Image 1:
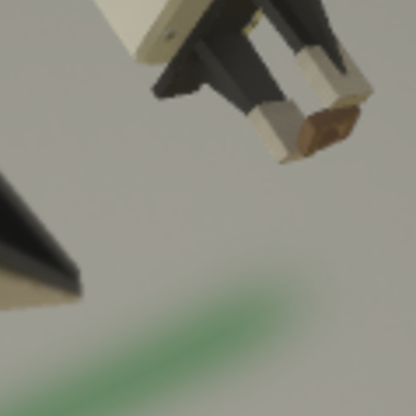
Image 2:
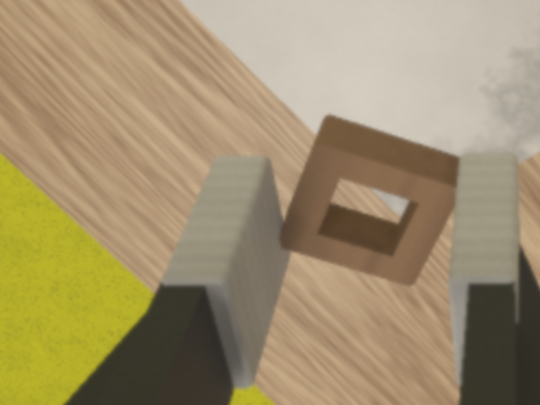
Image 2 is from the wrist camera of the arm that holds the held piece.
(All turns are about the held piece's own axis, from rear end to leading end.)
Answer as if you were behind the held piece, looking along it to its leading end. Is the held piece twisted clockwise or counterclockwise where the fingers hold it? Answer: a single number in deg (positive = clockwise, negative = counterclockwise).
24
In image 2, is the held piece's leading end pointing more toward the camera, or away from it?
away
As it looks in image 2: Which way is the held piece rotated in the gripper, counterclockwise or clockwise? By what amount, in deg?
24° clockwise
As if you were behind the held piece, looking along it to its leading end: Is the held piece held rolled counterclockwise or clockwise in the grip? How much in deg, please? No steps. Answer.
24° clockwise
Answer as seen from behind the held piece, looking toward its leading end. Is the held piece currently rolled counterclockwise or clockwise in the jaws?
clockwise
